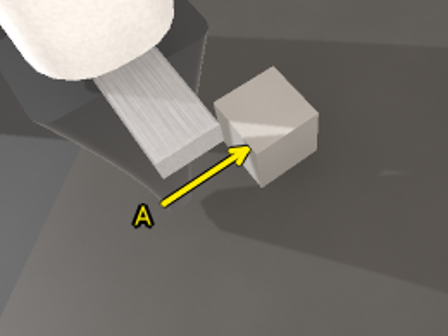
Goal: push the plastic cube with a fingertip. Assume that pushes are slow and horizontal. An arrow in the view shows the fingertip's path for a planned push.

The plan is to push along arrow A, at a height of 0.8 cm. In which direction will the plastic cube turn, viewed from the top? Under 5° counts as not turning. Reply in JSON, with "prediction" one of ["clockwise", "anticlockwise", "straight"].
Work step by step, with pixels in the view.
The push goes from (163, 203) to (246, 149).
In the view, it goes mostly right.
The center of mass is at (267, 127). Projected to the push's height, it's at (268, 134).
The push's line passes through the center of mass.
Pushing right, through the center of mass, slides it with almost no turn.
Answer: {"prediction": "straight"}
